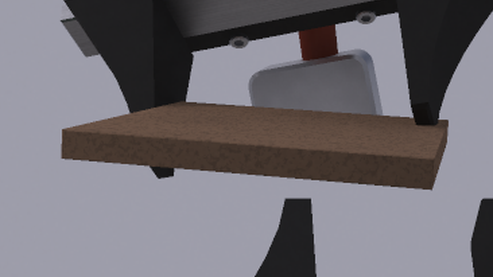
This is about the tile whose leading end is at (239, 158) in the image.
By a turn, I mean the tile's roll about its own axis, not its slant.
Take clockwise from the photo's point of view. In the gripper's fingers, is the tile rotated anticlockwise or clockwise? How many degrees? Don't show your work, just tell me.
Clockwise, 14 degrees
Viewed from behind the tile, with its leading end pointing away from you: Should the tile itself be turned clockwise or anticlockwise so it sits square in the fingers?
Clockwise
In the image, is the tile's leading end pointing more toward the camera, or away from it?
Toward
